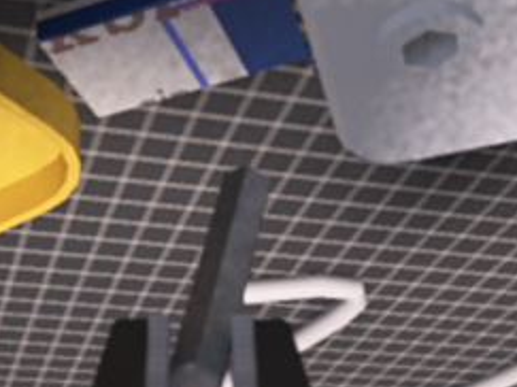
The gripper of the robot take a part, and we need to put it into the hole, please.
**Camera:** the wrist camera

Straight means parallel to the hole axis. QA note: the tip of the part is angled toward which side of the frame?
Right
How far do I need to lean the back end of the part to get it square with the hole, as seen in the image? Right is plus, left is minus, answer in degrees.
11°
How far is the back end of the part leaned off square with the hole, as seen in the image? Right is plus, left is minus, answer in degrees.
-11°
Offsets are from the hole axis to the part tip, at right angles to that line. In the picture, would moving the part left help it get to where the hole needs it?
No
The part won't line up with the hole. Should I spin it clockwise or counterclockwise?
Spin it 16° counterclockwise.
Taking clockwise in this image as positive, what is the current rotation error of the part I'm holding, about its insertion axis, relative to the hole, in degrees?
+16°
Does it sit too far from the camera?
Yes.
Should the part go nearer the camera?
Yes
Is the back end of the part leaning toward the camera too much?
Yes
